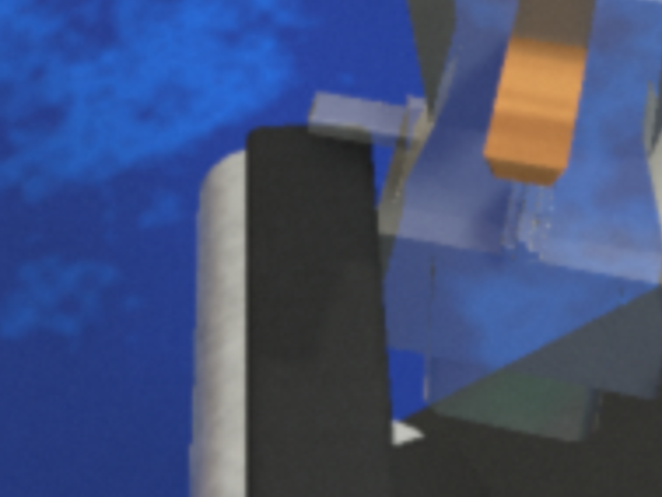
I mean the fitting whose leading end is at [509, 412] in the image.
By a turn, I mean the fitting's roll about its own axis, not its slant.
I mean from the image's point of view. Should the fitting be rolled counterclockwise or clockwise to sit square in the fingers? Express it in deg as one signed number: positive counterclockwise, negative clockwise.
15
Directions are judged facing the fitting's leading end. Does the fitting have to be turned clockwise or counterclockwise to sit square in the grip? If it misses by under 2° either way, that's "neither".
Clockwise
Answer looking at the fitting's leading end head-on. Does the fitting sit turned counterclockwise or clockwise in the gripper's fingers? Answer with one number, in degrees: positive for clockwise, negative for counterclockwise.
-15
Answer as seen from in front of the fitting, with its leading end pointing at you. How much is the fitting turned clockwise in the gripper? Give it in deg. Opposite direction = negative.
-15
